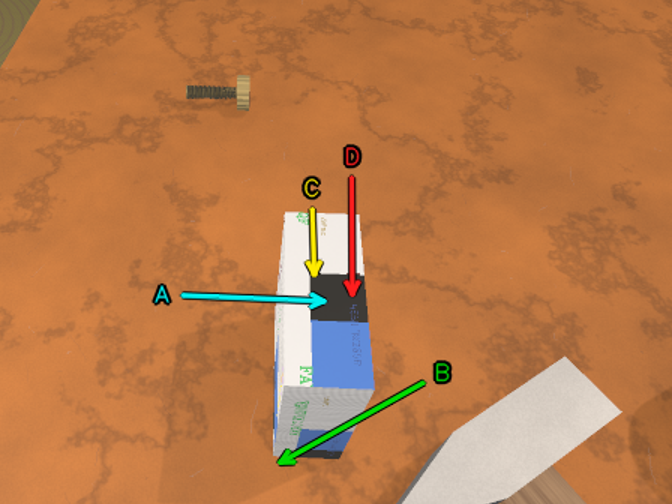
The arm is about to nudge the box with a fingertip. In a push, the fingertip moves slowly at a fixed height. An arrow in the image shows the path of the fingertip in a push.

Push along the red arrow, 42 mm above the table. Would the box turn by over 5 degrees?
Yes
